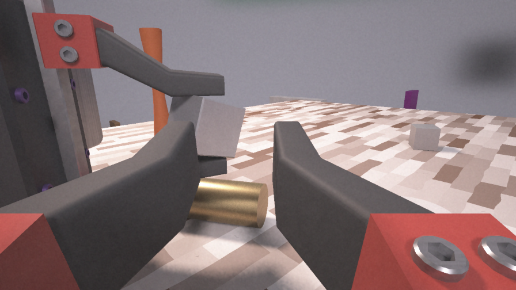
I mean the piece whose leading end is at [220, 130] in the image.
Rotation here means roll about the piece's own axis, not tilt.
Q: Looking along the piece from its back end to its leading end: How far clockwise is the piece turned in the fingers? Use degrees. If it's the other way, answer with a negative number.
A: -18

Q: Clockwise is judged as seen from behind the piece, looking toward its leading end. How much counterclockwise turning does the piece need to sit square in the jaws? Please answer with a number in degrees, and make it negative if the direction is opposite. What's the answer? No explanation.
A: -18

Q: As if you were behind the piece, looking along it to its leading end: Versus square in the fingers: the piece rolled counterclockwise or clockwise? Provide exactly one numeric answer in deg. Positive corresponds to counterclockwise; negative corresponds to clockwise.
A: 18
